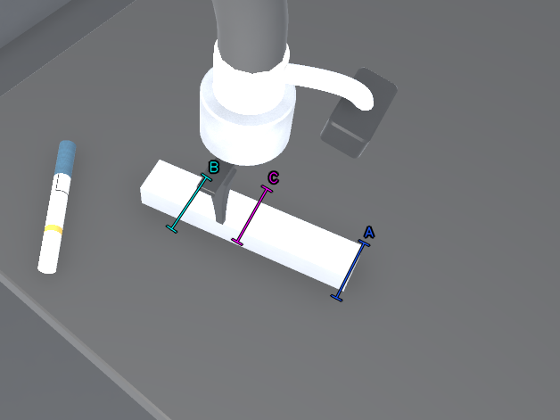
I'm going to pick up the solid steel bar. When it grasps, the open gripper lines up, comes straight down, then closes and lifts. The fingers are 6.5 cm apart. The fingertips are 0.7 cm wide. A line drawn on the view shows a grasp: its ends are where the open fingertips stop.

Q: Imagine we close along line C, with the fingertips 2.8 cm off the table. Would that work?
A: No.
